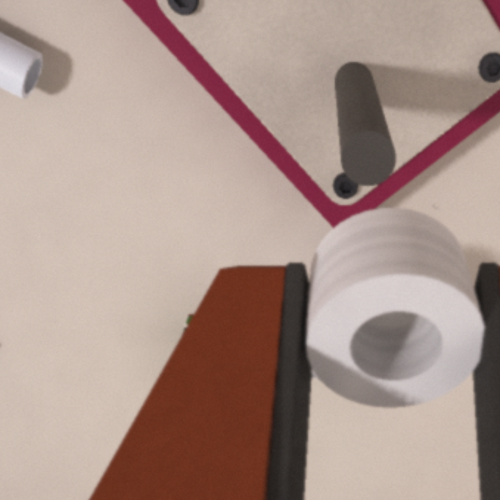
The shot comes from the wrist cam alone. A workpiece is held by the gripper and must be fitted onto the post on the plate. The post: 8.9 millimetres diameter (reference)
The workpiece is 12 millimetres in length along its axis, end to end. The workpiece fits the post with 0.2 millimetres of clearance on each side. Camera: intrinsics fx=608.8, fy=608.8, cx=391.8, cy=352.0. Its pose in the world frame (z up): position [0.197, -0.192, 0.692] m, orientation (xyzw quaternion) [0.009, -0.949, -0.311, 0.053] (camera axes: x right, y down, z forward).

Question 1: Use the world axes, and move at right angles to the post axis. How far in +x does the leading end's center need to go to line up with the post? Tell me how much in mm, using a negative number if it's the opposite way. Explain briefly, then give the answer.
Move right ≈ 0.2 mm, along [-0.98, -0.21, 0.00]
Move away from the camera ≈ -1.3 mm, along [-0.21, 0.98, 0.00]
x: 0.2 × -0.98 + -1.3 × -0.21 = 0.1 mm
Answer: +0.1
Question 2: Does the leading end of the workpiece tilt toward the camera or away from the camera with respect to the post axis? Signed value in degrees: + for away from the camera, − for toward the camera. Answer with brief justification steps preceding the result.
If it were straight, the workpiece would be seen about 30° from end-on
It's seen about 36° from end-on
Its tail end leans 36 - 30 = 6° away from the camera, so its leading end points toward the camera
Answer: -6
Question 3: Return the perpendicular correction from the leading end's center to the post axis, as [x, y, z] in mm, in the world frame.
[0.1, -1.4, 0.0]
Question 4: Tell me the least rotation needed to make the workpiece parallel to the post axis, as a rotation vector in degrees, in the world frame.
[6, -1, 0]
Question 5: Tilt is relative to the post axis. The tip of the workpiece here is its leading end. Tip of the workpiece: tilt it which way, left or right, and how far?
2° to the left
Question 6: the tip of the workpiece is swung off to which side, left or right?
right
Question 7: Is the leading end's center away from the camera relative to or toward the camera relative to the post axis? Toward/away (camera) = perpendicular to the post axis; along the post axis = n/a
Away
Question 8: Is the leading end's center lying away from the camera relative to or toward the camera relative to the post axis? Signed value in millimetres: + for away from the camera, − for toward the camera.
+1.3
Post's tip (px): [368, 159]
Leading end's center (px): [388, 276]
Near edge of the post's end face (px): [363, 131]
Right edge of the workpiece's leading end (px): [465, 263]
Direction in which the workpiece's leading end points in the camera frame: [-0.07, -0.68, 0.73]
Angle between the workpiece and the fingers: 23°
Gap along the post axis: 35.7 mm
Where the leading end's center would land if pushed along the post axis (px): [368, 167]
